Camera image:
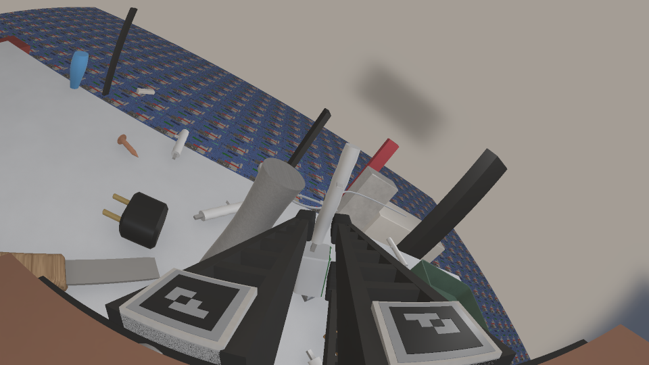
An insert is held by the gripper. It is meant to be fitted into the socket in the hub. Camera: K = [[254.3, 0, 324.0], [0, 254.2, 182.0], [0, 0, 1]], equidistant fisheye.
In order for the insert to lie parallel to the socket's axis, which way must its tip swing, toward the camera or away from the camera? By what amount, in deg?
away, 1°
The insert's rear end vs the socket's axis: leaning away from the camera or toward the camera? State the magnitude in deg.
away, 1°
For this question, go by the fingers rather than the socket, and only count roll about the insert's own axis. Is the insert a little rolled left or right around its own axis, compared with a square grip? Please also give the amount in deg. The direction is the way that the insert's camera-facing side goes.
Can't tell exactly from this view: somewhere between 25° left and 42° right. I'd look again from closer, or from another side.
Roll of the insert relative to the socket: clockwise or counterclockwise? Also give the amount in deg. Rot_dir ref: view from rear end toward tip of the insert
Hard to tell from this view: somewhere between 49° clockwise and 19° counterclockwise. A closer look or another angle would help.
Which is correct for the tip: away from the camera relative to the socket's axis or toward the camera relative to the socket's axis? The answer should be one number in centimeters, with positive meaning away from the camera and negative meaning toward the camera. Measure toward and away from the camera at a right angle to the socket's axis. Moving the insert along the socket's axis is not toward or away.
-0.53
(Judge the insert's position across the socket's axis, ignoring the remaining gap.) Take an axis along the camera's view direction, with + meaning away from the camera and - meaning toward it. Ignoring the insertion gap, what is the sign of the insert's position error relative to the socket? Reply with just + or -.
-
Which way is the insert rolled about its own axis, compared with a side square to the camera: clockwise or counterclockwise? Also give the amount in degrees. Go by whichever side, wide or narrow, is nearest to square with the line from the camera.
Can't tell exactly from this view: probably between 52° clockwise and 15° counterclockwise. I'd look again from closer, or from another side.
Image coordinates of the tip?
(312, 250)
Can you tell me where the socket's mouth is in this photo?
(312, 246)
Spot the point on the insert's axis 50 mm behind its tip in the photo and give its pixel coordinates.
(342, 173)
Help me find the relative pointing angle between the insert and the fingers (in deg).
76°
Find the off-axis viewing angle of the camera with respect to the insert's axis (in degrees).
55°
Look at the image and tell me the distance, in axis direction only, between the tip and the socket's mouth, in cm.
0.13 cm
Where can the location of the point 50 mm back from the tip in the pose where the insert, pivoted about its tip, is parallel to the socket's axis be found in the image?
(326, 170)
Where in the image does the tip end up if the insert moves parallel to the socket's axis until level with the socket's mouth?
(311, 251)
